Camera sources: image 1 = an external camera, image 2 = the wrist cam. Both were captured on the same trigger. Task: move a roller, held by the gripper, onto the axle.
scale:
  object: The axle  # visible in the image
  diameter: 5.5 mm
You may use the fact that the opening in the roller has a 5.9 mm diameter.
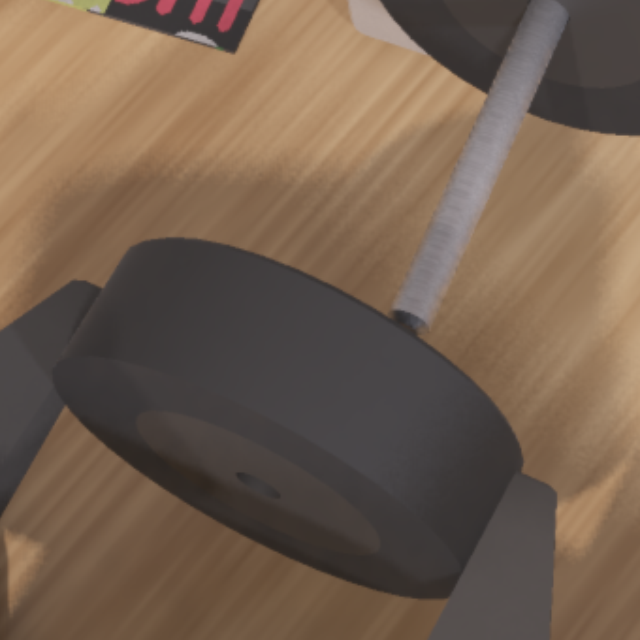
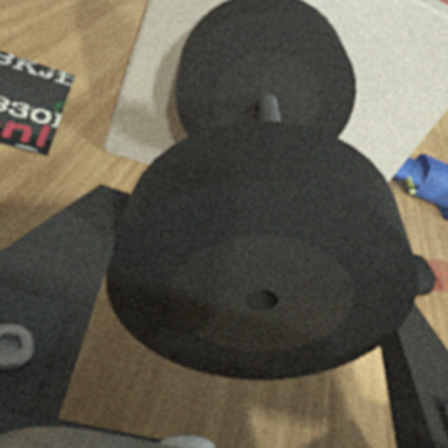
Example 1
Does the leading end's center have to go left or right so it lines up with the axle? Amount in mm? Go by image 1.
right, 6.9 mm

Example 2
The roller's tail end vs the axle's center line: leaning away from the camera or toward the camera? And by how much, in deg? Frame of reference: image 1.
away, 2°

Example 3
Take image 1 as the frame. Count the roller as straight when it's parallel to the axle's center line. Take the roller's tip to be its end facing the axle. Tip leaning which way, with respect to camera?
Toward the camera.

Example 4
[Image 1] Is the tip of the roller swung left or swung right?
It's swung right.

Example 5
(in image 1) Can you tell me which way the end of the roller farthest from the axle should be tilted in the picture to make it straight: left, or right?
Right
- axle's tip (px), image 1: (405, 329)
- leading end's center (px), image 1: (324, 367)
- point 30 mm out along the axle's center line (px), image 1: (306, 547)
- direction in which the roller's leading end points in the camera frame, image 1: [0.42, -0.84, 0.36]
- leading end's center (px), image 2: (262, 233)
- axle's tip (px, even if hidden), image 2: (287, 216)
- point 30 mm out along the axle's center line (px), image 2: (307, 334)
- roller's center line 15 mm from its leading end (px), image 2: (262, 292)
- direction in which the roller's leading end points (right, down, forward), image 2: [0.00, -0.64, 0.77]
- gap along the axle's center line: 8.2 mm
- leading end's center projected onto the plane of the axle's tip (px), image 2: (258, 206)
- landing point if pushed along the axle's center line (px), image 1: (351, 310)

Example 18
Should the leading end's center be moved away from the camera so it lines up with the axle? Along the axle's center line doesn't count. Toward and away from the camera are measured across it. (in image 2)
yes

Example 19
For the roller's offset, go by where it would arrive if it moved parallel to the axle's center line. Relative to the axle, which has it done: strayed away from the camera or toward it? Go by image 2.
toward
